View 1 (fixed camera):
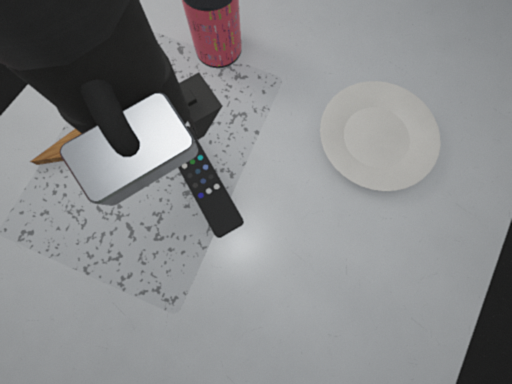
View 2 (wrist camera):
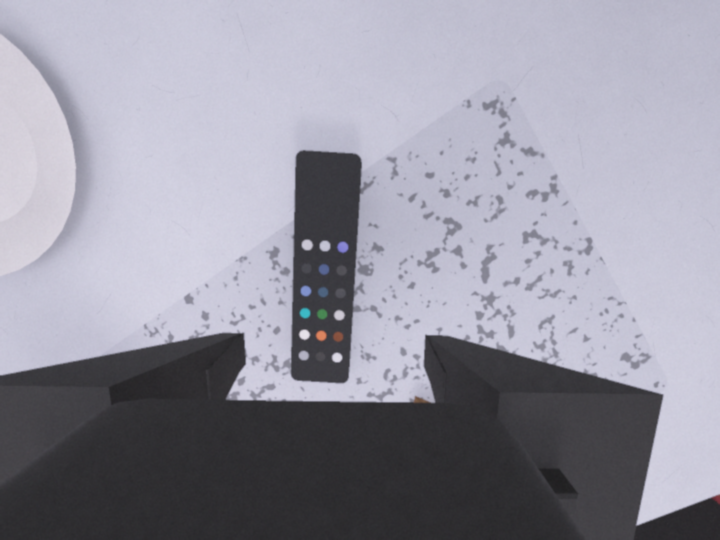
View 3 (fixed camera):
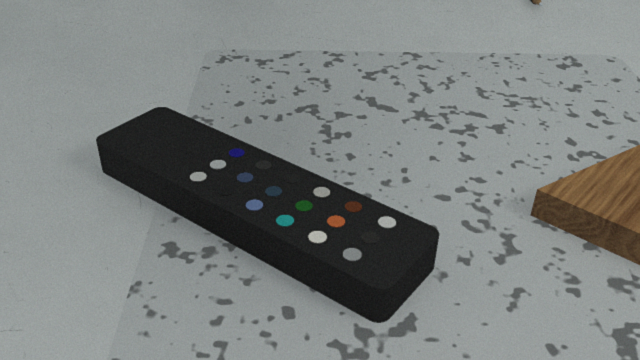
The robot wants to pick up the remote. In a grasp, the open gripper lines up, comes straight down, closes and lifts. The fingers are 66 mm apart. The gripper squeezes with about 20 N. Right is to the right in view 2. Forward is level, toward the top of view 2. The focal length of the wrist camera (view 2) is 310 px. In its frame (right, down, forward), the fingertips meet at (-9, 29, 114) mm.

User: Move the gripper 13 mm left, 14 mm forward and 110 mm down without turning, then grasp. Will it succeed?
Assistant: Yes
